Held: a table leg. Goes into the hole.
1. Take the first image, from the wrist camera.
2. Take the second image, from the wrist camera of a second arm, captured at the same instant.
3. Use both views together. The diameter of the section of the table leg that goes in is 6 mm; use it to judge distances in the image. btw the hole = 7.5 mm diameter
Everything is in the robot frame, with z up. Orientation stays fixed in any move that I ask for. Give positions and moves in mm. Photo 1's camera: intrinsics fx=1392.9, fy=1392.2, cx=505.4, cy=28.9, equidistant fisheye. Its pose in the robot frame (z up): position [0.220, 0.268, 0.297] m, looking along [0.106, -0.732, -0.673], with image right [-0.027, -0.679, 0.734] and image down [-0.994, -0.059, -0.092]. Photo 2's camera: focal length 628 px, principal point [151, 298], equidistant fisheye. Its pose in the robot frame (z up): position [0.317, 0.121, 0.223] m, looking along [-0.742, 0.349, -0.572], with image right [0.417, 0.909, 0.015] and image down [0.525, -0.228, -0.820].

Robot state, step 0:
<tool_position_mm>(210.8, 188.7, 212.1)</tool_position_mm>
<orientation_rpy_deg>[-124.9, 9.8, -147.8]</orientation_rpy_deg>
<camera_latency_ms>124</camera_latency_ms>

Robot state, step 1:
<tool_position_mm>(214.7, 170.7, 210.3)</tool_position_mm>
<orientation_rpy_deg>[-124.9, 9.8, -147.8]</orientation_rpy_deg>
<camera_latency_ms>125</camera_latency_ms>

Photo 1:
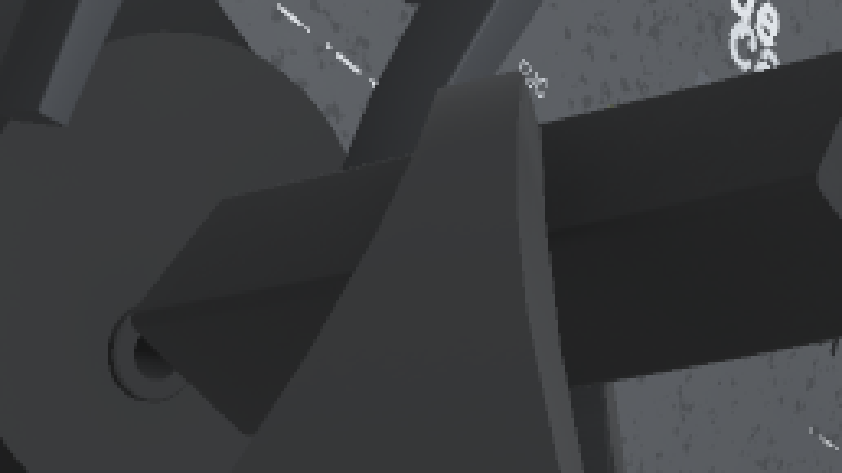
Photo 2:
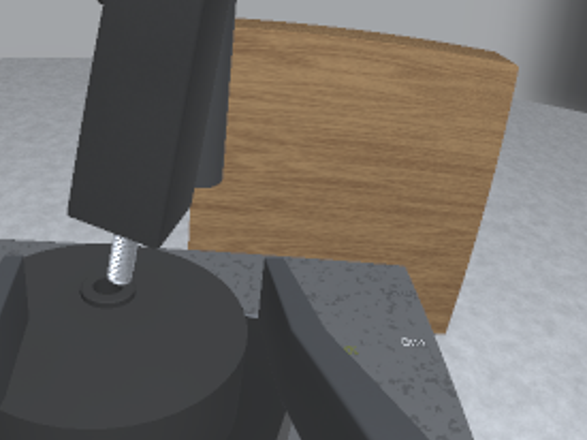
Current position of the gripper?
(214.7, 170.7, 210.3)
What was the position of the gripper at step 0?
(210.8, 188.7, 212.1)
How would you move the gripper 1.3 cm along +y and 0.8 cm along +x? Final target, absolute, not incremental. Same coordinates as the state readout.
(222.7, 183.7, 210.3)
